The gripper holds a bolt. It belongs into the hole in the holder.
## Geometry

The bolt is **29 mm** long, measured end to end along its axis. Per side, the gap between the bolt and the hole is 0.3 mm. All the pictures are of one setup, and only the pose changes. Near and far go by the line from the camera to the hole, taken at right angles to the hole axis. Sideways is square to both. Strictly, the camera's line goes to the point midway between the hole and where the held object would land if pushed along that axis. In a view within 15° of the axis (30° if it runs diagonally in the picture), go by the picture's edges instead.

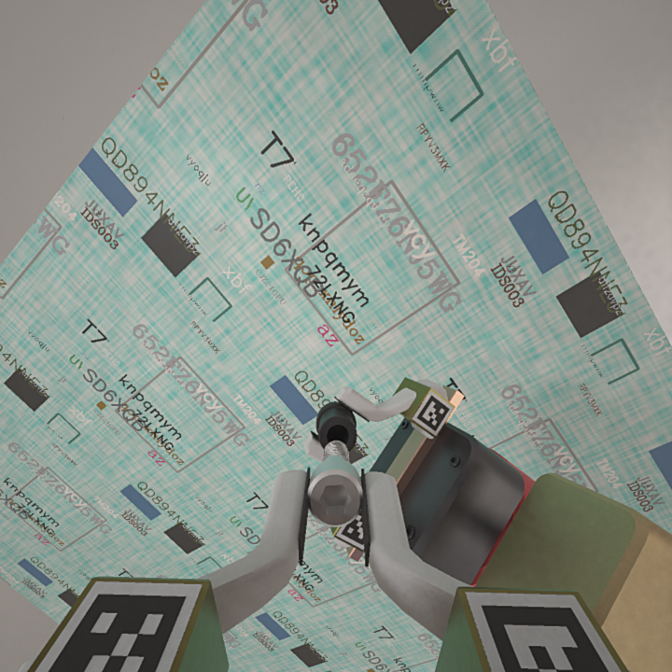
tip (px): [336, 452]
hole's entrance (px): [337, 435]
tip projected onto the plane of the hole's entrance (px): [334, 434]

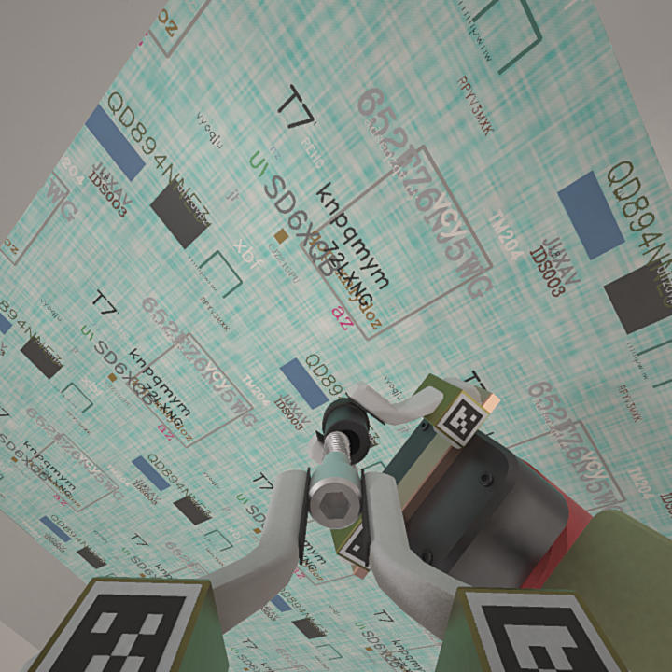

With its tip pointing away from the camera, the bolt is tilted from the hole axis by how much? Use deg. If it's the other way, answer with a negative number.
-5.3
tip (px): [337, 442]
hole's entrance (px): [346, 442]
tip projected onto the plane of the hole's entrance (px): [337, 442]

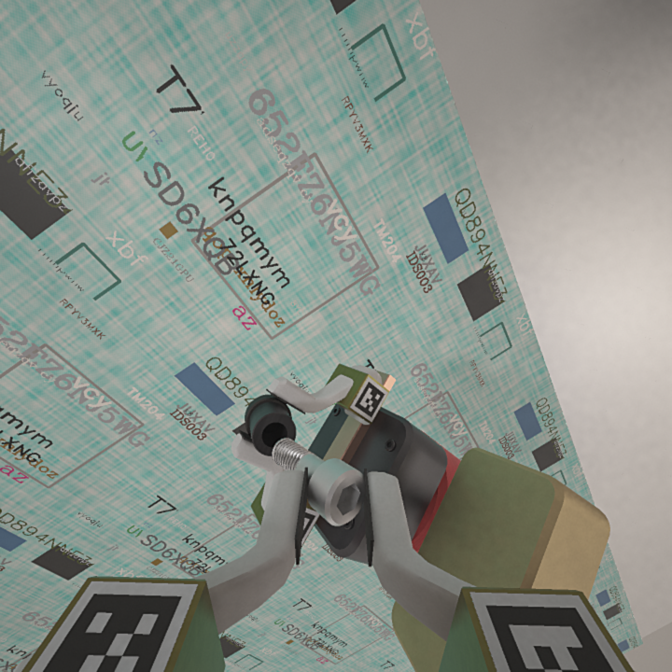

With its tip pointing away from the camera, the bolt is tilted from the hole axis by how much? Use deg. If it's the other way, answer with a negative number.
-11.2
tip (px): [283, 450]
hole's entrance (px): [274, 434]
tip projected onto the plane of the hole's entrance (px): [277, 437]

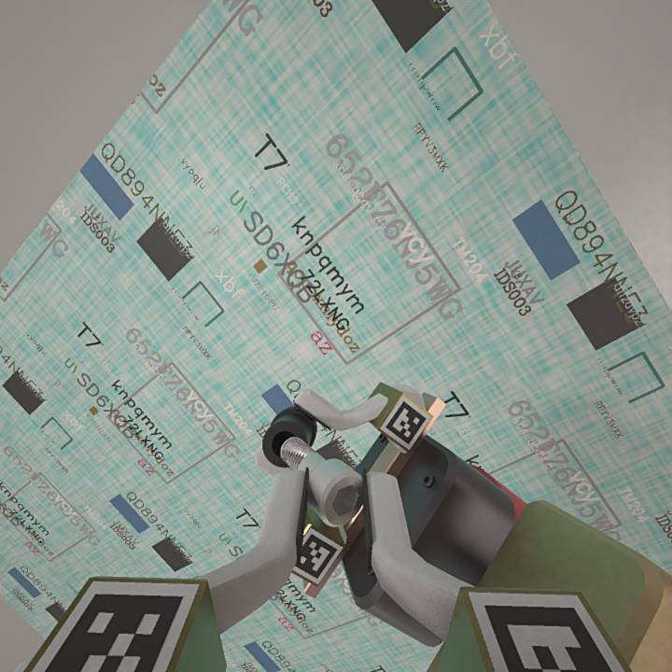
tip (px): [292, 449]
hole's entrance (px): [284, 444]
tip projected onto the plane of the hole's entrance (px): [294, 444]

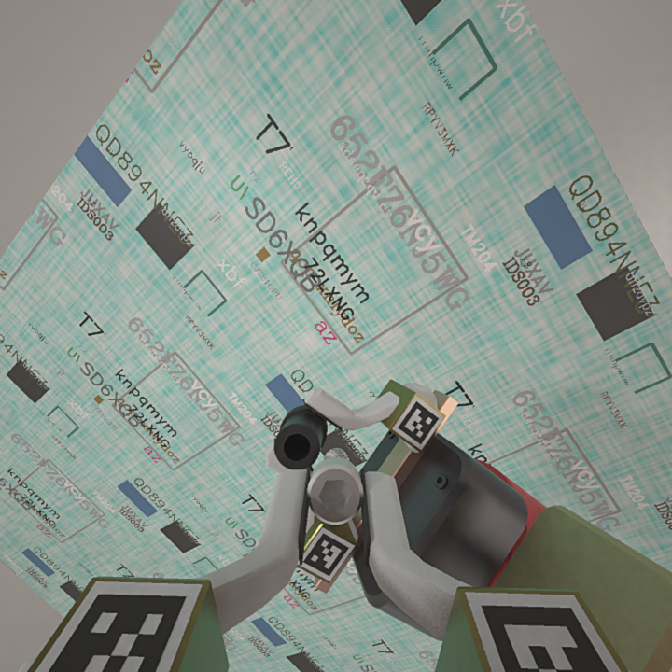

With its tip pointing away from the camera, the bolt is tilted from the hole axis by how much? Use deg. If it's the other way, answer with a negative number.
6.3
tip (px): [336, 460]
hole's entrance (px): [296, 447]
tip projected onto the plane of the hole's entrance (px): [336, 459]
